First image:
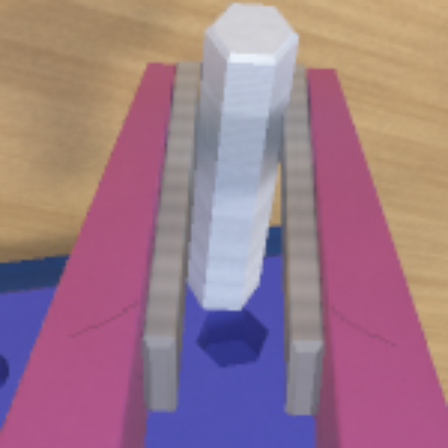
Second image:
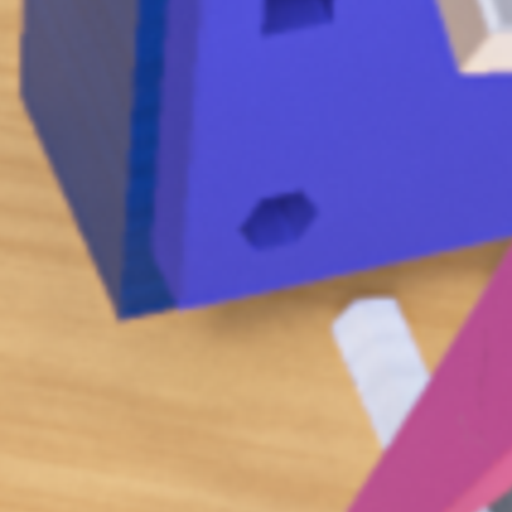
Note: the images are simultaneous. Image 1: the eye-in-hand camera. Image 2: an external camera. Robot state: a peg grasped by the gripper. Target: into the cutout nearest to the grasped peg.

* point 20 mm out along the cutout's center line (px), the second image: (354, 374)
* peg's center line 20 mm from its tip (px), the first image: (237, 158)

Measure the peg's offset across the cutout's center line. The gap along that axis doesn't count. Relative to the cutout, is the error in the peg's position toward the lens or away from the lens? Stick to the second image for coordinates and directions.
Toward the lens

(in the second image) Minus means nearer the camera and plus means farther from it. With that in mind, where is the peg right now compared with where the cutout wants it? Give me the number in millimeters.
-2 mm
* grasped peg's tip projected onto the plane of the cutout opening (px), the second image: (302, 194)

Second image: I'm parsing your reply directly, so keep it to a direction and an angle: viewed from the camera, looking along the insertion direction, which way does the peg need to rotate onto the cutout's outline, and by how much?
counterclockwise 13°
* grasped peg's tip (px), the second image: (365, 320)
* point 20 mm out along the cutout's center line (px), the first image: (239, 237)

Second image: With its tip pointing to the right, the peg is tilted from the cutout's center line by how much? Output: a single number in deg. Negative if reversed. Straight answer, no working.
+2
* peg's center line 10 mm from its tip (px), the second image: (400, 401)
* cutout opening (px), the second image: (279, 220)
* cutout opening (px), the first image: (232, 336)
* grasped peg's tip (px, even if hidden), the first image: (222, 285)
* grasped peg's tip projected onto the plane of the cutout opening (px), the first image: (218, 362)

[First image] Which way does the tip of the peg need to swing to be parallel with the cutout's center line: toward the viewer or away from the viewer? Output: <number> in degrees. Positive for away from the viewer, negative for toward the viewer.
+1
